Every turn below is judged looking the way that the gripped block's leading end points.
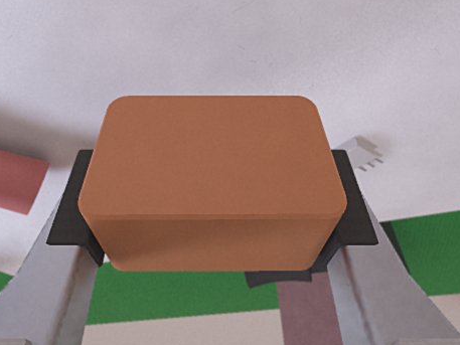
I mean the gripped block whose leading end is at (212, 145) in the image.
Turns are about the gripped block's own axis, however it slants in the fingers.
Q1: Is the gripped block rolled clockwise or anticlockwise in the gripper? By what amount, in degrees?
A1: 0 degrees
